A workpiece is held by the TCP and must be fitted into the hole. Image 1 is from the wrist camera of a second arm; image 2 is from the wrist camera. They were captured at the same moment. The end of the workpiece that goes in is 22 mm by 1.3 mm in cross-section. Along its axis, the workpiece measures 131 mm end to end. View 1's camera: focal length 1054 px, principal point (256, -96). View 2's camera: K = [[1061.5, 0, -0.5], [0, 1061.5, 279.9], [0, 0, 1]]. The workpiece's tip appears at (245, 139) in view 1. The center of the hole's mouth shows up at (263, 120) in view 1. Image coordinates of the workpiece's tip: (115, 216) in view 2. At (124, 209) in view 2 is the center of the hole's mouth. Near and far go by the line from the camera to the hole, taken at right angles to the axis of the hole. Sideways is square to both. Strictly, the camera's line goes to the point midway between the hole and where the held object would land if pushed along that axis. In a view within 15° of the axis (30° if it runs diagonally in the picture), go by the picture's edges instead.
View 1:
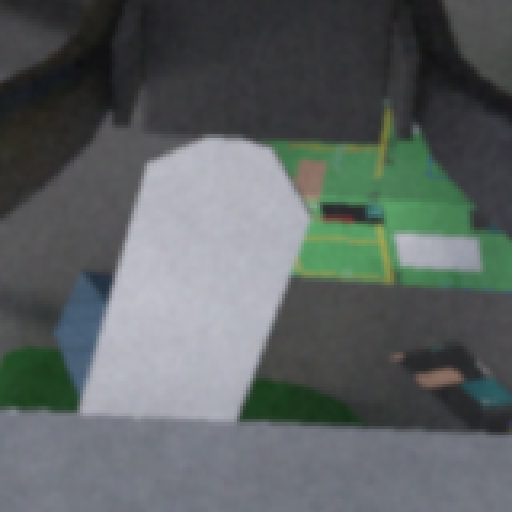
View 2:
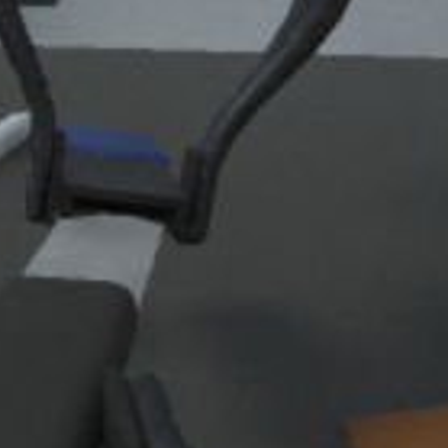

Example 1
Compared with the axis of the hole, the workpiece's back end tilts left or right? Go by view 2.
left

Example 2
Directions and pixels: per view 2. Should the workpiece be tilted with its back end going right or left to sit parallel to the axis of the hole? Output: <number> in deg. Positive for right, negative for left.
11.4

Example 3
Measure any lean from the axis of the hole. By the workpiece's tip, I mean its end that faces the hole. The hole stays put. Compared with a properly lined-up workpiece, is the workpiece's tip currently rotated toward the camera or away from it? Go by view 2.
The tip is rotated 6.2° away from the camera.

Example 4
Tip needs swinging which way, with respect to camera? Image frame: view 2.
Toward the camera.

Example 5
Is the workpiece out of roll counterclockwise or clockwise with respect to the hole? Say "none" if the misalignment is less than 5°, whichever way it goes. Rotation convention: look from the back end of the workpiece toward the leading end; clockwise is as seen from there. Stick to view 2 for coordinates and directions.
counterclockwise

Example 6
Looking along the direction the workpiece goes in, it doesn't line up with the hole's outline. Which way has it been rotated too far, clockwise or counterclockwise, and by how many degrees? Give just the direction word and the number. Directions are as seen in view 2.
counterclockwise 7.5
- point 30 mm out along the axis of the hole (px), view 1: (255, 304)
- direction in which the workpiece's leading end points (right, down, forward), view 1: [0.26, -0.87, -0.42]
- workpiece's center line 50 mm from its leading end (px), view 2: (81, 285)
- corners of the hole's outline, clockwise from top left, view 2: (72, 196), (177, 210), (175, 222), (70, 208)
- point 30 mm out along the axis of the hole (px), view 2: (141, 248)
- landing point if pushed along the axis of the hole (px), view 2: (114, 212)
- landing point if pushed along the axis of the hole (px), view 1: (246, 114)
